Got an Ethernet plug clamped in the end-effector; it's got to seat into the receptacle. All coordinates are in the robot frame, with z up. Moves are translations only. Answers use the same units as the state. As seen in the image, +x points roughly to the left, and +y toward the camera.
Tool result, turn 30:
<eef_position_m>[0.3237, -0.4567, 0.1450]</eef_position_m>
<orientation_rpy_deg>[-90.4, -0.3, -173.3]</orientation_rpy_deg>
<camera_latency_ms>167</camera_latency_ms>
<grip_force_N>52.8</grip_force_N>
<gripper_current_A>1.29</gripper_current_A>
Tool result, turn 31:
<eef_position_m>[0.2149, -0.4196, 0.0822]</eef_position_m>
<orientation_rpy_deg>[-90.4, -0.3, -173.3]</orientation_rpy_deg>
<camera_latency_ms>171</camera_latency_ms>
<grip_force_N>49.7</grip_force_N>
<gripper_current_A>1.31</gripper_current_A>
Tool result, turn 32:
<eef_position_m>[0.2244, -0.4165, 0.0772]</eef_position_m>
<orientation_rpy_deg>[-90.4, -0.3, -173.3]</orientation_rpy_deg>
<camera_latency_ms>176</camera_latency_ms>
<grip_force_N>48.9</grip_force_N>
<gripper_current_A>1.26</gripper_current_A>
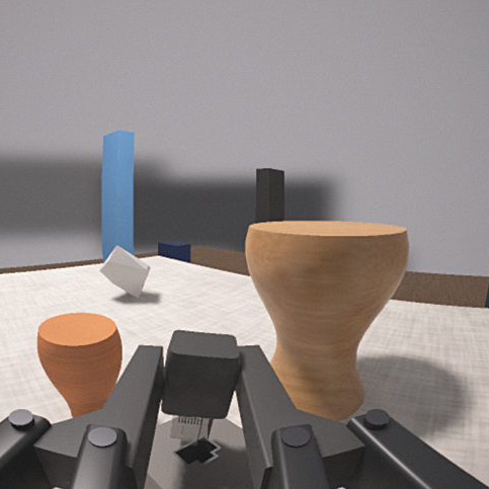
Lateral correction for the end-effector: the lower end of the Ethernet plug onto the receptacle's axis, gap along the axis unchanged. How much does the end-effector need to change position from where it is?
[-0.0027, 0.0031, 0.0000]
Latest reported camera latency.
176 ms
